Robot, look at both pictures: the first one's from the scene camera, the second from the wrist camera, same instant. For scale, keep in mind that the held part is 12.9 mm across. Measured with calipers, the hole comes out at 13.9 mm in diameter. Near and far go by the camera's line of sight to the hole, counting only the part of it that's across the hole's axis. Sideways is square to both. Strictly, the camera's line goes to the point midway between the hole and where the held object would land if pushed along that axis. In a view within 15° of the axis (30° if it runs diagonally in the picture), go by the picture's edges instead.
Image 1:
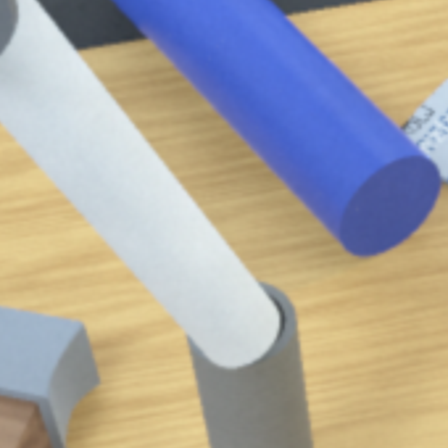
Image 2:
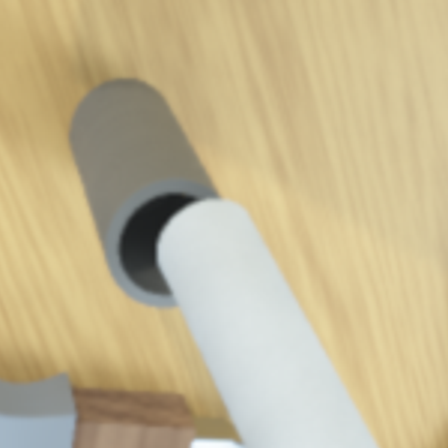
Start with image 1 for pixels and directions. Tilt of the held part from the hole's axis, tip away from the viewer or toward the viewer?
away
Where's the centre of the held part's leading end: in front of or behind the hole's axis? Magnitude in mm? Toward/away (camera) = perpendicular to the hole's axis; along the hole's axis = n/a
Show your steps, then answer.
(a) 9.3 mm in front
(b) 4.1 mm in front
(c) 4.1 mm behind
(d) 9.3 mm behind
Image 1: tip at [244, 335], hole at [240, 322]
Image 2: tip at [201, 235], hole at [170, 245]
Let g be the gap along the axis, d the offset away from image 1's camera, and s the offset to the right in image 1
s ≈ 0.3 mm
In image 1 it looks -2.1 mm out along the axis: 0.64 g + 0.77 d = -2.1
In image 2 it looks 4.1 mm across the axis (right is positive): -0.99 d + 0.11 s = 4.1
Solving: g = 1.7 mm, d = -4.1 mm
So: b
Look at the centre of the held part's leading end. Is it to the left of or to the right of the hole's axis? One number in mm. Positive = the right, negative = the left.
0.3
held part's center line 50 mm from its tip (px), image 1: [89, 148]
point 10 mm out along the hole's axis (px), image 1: [233, 280]
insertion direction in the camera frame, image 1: [0.04, 0.63, 0.77]
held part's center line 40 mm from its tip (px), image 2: [303, 435]
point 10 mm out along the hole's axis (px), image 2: [181, 270]
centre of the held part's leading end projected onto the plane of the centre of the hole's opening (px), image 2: [199, 231]
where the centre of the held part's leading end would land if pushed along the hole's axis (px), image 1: [246, 342]
